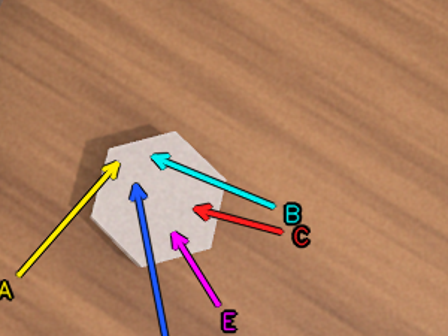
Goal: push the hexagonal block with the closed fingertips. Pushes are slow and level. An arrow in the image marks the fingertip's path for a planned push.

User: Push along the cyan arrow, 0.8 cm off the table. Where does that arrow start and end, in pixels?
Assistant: From (272, 206) to (154, 157)

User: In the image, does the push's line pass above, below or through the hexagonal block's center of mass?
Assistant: Above it

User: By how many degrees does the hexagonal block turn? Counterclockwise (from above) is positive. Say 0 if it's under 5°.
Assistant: 44
